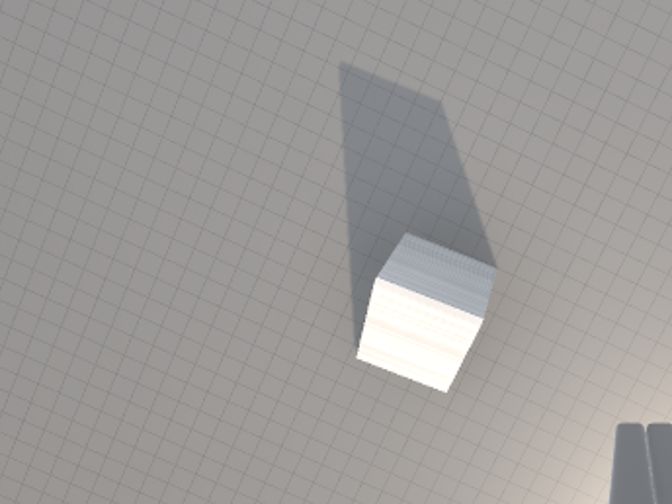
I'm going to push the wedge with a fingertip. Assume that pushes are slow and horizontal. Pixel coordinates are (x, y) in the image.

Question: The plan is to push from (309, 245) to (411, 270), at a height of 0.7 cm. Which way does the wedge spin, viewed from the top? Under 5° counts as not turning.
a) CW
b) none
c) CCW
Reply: a
